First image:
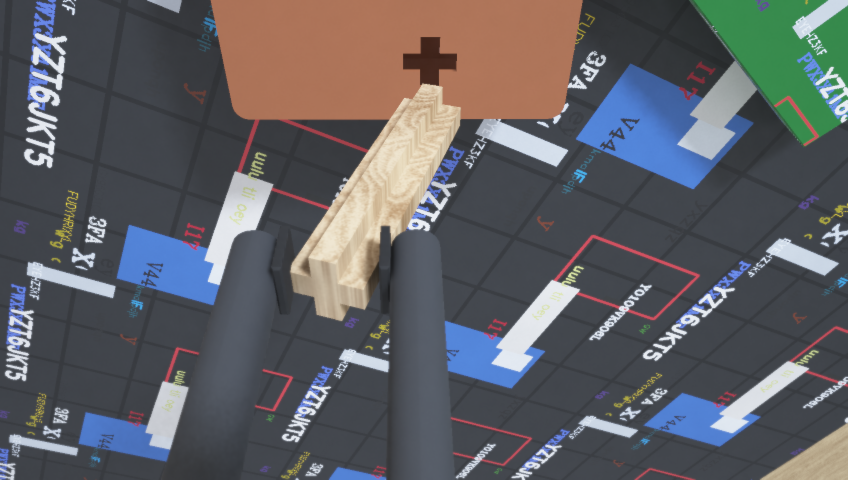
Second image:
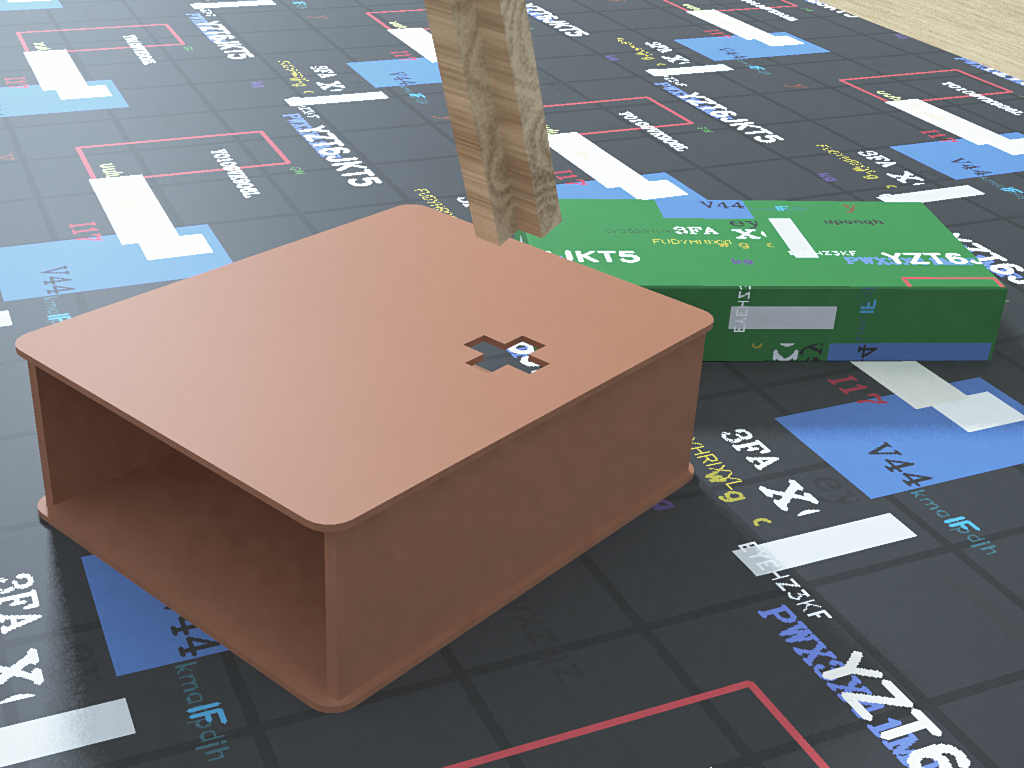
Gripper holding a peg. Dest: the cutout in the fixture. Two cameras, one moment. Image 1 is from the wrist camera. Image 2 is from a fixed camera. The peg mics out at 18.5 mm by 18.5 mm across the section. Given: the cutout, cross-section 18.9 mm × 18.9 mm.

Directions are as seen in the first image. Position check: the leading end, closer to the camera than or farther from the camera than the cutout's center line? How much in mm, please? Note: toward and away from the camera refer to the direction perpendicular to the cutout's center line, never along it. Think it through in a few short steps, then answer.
The first image: leading end at [432, 111], cutout at [429, 62]
The second image: leading end at [517, 216], cutout at [506, 354]
Let g be the gap along the axis, d the offset away from the first image's camera, and s the offset to the right in the first image
s ≈ -0.3 mm
In the first image it looks 15.0 mm out along the axis: 0.44 g + 0.9 d = 15.0
In the second image it looks 28.1 mm out along the axis: 0.89 g - 0.26 d + 0.37 s = 28.1
Solving: g = 32.0 mm, d = 1.0 mm
Answer: 1.0 mm farther
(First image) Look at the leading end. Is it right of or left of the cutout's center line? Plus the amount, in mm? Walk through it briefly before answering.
Leading end at [432, 111], cutout at [429, 62]
Gap along the axis ≈ 32.0 mm
Pushed straight in, it lands at [429, 65]
Its miss has a component of 0.9 px left
Scale that way ≈ 2.83 px/mm
Offset = 0.9 / 2.83 = 0.3 mm
Answer: 0.3 mm left
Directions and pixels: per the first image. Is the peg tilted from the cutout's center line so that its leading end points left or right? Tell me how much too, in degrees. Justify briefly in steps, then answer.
Leading end at [432, 111]
50 mm back along its center line: [376, 205]
If it were straight, that would be at [438, 209]
The difference has a component of 61.9 px left
At about 3.84 px/mm, that's 61.9 / 3.84 = 16.1 mm
Its tail end leans asin(16.1 / 50) = 19° that way, so its leading end points right
Answer: 19 deg right
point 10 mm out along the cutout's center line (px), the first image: [430, 75]
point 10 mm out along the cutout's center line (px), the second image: [508, 312]
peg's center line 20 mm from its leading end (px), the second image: [501, 133]
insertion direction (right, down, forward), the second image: [-0.05, 0.88, 0.47]
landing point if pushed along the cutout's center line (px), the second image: [509, 356]
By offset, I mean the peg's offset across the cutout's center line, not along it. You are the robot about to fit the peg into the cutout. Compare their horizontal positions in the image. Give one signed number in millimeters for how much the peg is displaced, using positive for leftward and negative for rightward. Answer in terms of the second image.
-0.8 mm
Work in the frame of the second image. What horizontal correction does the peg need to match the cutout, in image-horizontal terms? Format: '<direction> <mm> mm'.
left 0.8 mm
